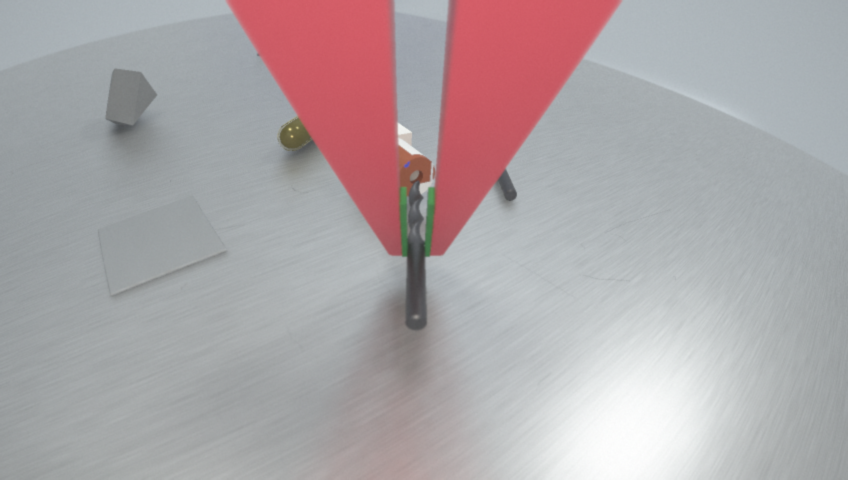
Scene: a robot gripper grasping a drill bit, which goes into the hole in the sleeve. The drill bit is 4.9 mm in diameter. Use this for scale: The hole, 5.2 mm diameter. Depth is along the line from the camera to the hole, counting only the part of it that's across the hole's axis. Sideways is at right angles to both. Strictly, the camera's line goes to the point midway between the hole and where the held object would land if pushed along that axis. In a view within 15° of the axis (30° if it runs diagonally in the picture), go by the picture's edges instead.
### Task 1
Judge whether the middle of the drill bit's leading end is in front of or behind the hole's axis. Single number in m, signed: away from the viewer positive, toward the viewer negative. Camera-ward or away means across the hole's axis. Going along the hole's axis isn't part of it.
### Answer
-0.0005
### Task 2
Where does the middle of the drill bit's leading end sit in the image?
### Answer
(416, 186)
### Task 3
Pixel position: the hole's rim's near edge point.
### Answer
(412, 173)
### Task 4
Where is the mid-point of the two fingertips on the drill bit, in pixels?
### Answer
(416, 250)
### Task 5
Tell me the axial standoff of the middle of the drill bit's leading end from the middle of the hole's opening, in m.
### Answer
0.0034
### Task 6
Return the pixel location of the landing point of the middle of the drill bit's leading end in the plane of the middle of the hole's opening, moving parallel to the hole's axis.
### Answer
(411, 182)
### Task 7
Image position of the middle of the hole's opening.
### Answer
(416, 177)
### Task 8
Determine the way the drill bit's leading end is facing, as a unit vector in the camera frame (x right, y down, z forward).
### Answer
[-0.01, -0.58, 0.81]
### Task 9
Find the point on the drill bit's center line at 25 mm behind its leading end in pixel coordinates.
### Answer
(416, 229)
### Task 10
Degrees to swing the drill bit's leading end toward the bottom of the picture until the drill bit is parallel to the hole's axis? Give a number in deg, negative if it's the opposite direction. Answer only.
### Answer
+21
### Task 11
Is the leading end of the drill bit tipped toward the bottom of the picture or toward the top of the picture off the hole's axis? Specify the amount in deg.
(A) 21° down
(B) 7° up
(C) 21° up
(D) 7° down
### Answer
C
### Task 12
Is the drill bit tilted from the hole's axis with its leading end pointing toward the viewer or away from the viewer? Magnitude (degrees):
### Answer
22° away
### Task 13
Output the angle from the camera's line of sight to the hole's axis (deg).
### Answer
41
